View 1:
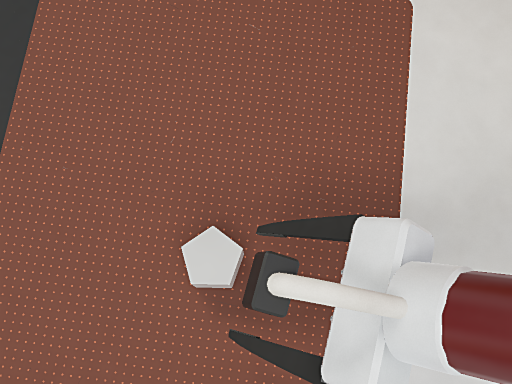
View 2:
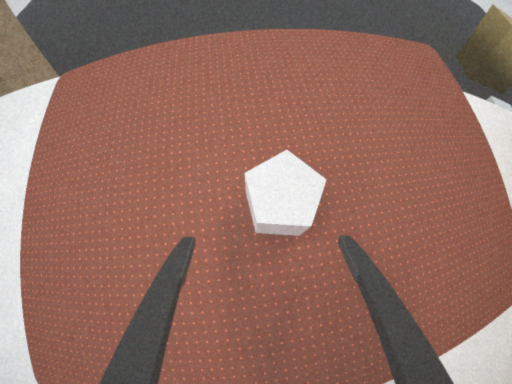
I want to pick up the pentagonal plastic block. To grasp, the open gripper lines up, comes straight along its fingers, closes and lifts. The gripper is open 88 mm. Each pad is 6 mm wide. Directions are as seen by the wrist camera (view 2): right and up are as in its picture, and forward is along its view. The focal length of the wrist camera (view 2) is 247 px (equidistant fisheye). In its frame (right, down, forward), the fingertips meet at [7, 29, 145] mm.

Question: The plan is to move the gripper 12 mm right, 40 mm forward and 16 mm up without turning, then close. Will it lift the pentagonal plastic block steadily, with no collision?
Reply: Yes

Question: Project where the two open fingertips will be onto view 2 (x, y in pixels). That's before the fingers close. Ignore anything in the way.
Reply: [223, 209] and [337, 209]

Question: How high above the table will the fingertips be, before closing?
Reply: 20 mm
